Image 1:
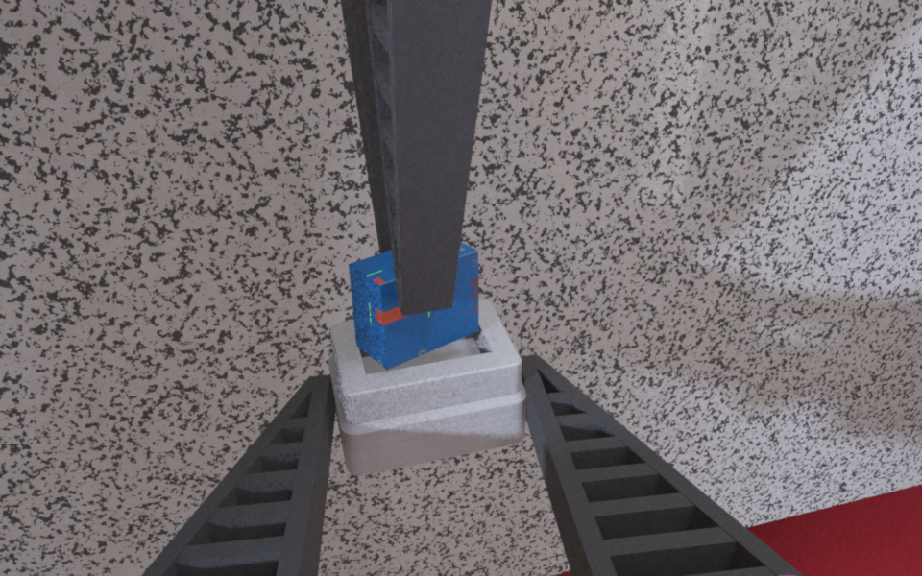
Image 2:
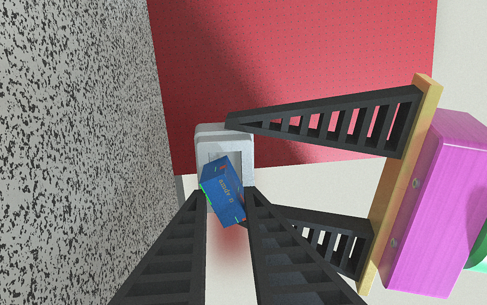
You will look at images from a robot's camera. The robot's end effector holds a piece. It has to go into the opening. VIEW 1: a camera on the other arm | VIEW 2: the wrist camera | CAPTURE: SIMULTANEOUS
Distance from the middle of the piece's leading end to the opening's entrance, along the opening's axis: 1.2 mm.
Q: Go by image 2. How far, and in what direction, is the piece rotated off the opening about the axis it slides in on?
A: 23 degrees counterclockwise

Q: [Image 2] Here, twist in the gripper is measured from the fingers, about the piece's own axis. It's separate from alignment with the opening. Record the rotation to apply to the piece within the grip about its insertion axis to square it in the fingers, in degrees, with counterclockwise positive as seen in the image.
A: -23°

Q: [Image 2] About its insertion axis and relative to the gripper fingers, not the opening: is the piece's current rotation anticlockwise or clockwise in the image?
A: anticlockwise

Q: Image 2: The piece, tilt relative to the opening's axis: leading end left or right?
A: right

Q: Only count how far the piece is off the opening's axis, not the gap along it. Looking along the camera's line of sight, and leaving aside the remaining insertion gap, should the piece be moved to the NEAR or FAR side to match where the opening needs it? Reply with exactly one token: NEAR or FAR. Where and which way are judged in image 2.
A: NEAR

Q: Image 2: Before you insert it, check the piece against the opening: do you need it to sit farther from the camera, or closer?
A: Closer
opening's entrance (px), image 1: (422, 342)
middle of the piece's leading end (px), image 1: (418, 338)
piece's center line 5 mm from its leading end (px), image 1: (417, 319)
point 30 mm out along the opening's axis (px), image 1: (416, 225)
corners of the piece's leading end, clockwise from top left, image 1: (356, 346), (446, 310), (478, 331), (387, 370)
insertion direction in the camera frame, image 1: [0.02, 0.84, 0.54]
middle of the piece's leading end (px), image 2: (226, 180)
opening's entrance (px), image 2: (226, 178)
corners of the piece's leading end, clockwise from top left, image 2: (203, 164), (226, 154), (248, 196), (226, 205)
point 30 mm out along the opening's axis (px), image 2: (228, 211)
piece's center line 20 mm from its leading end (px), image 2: (224, 201)
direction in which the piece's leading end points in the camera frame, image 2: [0.01, -0.39, 0.92]
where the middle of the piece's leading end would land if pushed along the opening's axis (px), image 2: (226, 179)
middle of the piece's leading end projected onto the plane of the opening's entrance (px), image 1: (418, 343)
